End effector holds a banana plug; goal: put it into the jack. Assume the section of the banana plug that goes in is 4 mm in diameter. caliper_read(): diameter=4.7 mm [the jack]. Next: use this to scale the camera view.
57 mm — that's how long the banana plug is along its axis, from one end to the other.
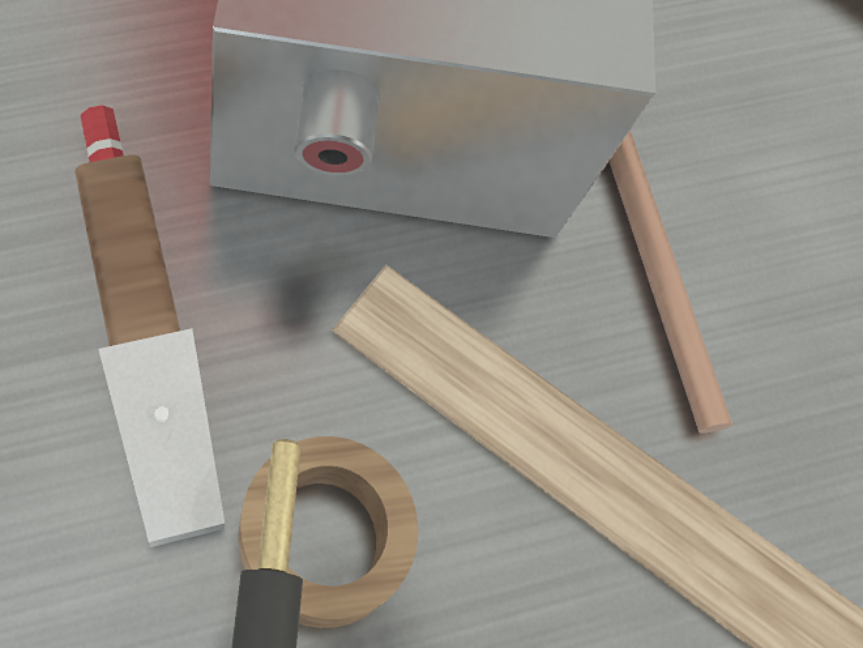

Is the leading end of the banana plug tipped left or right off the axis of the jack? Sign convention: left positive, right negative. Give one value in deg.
+1
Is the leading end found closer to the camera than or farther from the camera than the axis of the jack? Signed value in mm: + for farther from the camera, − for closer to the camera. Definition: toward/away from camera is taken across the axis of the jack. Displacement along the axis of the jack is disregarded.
+1
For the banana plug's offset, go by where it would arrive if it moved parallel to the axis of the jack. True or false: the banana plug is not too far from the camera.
False
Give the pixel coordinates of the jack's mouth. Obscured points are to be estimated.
(332, 156)
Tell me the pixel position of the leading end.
(286, 442)
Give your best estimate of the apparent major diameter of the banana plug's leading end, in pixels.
20 px
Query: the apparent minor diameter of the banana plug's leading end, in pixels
6 px
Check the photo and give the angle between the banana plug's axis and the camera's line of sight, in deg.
74°
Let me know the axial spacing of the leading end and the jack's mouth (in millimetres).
46 mm
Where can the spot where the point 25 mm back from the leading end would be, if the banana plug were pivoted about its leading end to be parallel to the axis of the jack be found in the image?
(261, 632)
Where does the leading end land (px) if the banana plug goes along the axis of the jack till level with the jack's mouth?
(324, 158)
